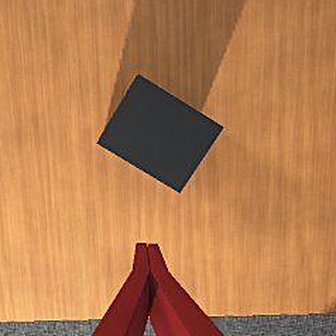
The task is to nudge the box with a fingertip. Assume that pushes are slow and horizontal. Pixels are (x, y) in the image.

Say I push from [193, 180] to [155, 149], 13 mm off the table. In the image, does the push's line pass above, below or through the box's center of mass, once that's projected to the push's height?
Below it

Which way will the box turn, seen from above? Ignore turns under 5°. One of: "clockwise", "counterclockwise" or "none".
clockwise
